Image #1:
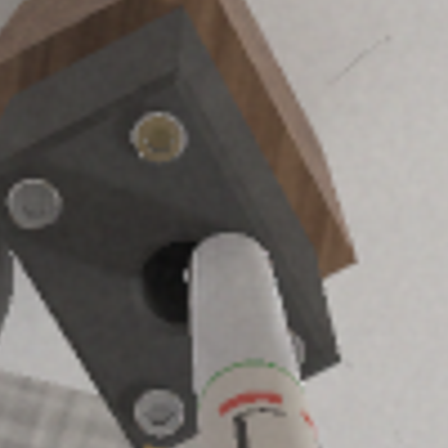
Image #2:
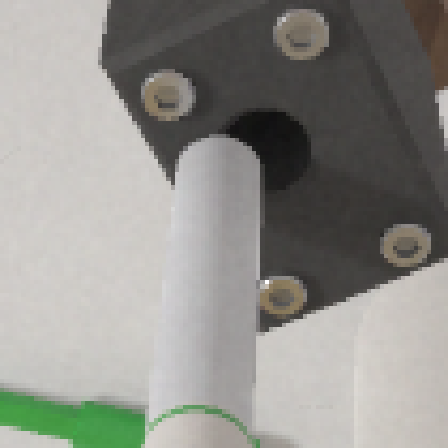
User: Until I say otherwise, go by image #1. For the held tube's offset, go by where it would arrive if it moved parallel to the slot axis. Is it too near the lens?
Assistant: Yes
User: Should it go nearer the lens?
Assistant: No
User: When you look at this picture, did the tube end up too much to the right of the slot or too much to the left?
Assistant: right
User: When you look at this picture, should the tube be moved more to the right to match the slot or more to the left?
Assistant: left
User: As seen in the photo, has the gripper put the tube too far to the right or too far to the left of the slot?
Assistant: It has put it too far to the right.
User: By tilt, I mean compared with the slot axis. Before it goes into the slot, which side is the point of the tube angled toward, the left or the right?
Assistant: It's angled toward the left.
